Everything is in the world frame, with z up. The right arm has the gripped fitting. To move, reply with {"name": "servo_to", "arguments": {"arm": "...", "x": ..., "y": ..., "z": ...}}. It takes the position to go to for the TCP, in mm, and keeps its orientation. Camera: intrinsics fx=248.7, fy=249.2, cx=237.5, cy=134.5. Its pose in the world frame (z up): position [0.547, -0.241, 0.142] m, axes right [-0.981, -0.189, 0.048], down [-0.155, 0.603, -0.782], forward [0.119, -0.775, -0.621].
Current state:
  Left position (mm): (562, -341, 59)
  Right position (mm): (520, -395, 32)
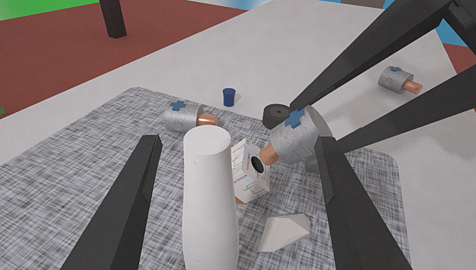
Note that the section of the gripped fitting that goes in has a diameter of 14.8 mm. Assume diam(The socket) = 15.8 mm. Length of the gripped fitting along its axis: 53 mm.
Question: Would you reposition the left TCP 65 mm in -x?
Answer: {"name": "servo_to", "arguments": {"arm": "left", "x": 497, "y": -341, "z": 59}}
